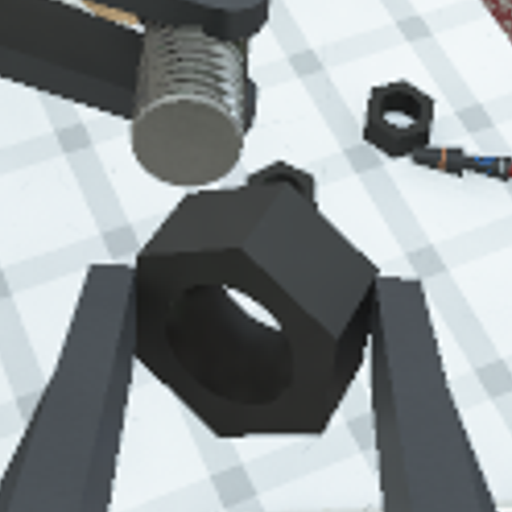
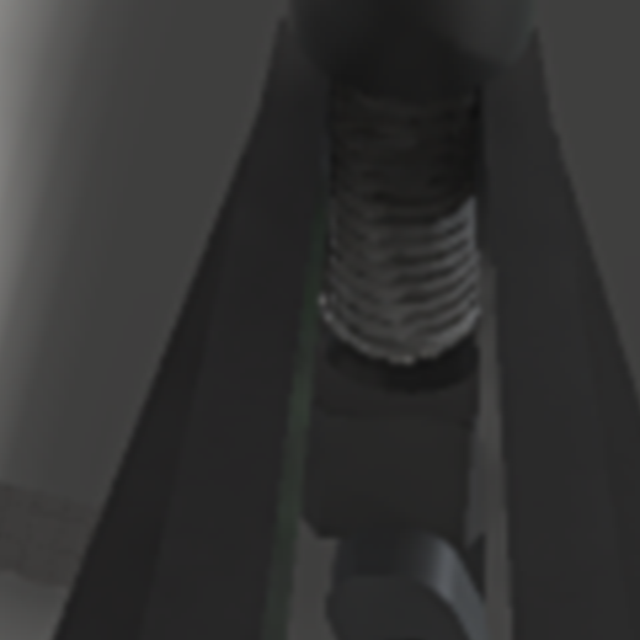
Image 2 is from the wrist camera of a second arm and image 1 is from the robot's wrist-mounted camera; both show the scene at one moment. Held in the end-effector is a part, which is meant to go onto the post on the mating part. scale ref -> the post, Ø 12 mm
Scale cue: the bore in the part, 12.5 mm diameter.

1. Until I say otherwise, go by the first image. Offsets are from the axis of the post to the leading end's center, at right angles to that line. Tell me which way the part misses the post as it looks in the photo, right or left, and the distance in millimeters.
Right, 9.4 millimeters
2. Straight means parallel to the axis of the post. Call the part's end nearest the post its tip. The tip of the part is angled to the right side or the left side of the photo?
It is angled to the right side.
